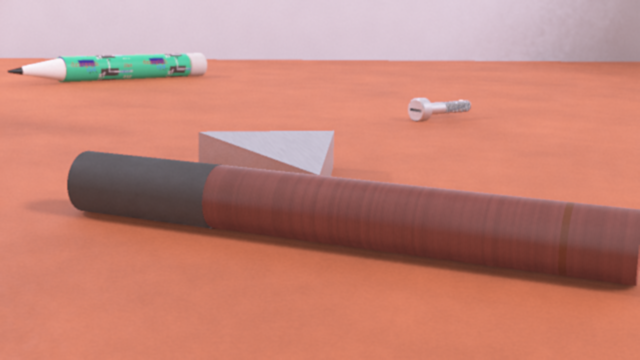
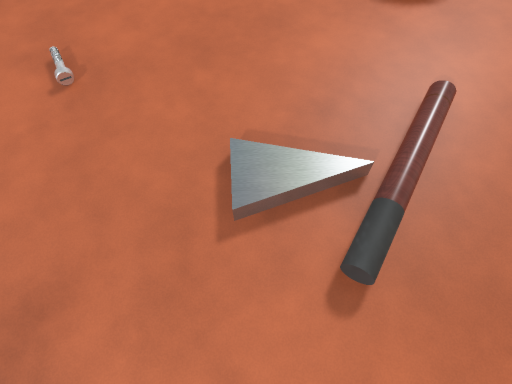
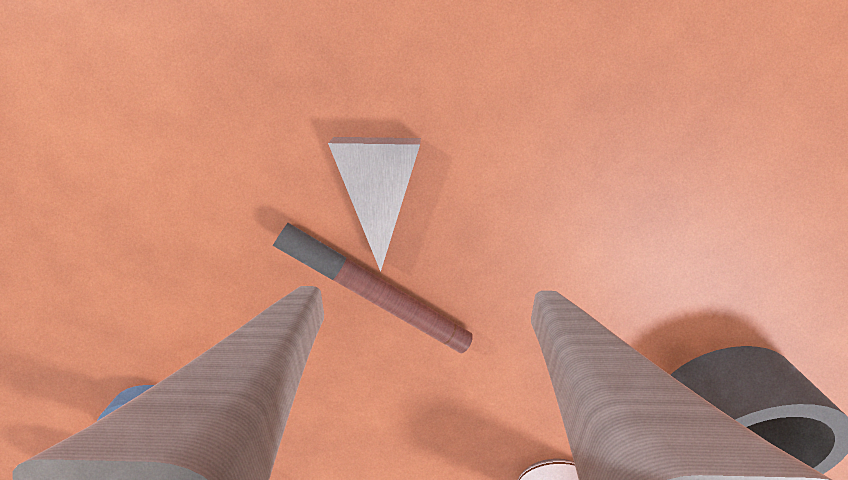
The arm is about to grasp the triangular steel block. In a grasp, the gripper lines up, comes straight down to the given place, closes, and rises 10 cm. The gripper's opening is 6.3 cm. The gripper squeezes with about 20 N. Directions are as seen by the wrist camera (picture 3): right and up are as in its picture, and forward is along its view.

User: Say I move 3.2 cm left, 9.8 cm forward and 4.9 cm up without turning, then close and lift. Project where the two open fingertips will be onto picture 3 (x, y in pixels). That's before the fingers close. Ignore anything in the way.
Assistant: (311, 185) and (425, 187)

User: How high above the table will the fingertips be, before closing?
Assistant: 0.6 cm

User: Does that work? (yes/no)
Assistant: yes
